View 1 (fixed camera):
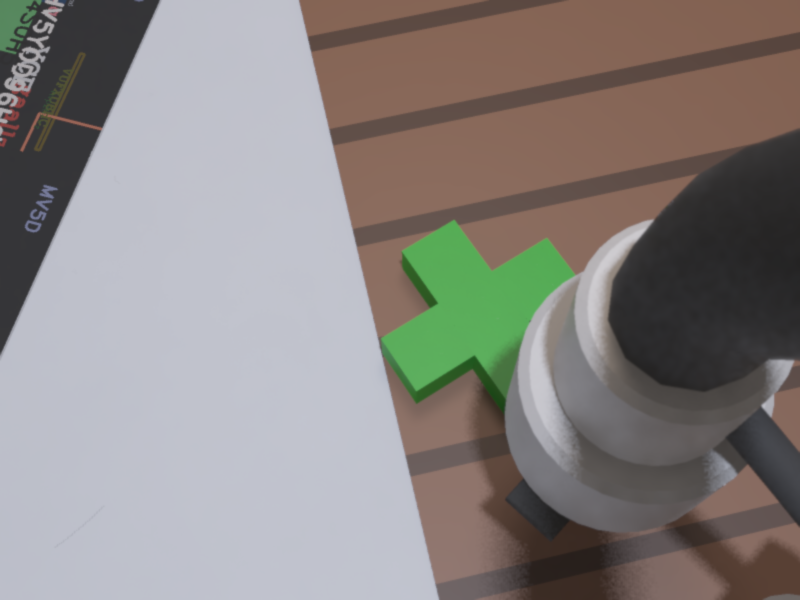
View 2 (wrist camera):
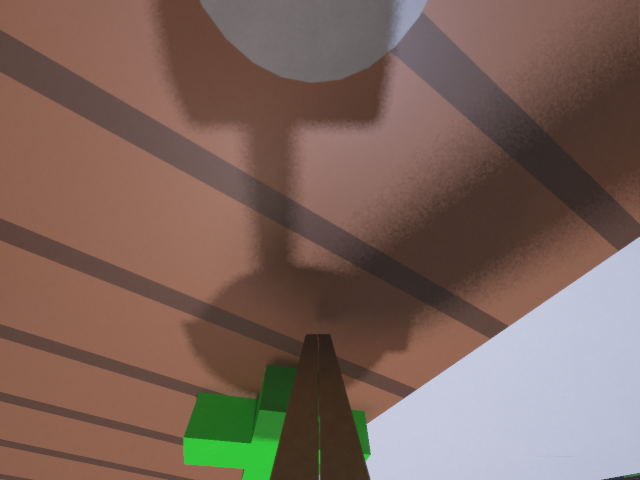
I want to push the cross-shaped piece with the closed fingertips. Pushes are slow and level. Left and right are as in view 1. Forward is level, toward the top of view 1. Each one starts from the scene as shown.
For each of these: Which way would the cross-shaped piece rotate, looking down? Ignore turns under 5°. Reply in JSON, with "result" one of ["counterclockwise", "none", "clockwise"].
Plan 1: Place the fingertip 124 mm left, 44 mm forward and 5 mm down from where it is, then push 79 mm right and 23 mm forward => {"result": "none"}
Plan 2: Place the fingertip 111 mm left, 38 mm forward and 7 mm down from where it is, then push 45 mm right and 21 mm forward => {"result": "none"}
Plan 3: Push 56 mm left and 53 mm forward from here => {"result": "clockwise"}
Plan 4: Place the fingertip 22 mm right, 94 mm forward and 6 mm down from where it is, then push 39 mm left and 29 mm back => {"result": "clockwise"}
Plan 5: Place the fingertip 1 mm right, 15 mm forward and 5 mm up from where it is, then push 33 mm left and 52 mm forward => {"result": "counterclockwise"}
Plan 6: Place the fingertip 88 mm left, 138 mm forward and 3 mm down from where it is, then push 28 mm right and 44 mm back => {"result": "none"}
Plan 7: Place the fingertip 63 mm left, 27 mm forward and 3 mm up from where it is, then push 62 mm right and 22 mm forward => {"result": "counterclockwise"}
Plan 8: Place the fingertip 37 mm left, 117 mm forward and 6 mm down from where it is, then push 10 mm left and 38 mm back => {"result": "counterclockwise"}
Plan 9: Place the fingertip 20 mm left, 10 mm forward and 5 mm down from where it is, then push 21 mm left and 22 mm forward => {"result": "clockwise"}
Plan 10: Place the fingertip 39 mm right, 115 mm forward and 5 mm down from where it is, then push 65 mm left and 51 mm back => {"result": "clockwise"}
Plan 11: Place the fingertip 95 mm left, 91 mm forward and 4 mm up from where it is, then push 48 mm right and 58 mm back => {"result": "counterclockwise"}
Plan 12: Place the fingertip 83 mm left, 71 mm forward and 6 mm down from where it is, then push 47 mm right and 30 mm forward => {"result": "clockwise"}
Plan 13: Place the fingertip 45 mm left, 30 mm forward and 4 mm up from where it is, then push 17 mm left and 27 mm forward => {"result": "clockwise"}
